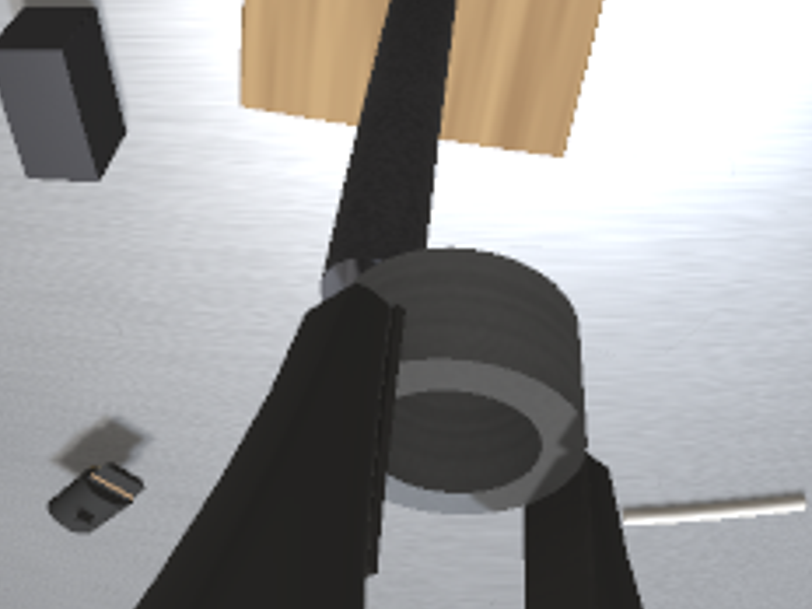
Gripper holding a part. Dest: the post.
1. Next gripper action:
Shift the part 8.9 mm left and 3.6 mm away from the camera. Then push it straight on.
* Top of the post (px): [370, 295]
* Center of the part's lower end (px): [457, 334]
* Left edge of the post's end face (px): [319, 288]
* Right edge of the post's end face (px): [421, 302]
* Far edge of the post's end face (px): [367, 329]
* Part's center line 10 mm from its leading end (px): [452, 417]
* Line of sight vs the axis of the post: 46.2°
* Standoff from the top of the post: 7.0 mm
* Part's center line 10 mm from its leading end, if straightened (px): [452, 417]
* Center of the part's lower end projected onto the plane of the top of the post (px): [460, 282]
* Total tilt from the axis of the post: 0.0°
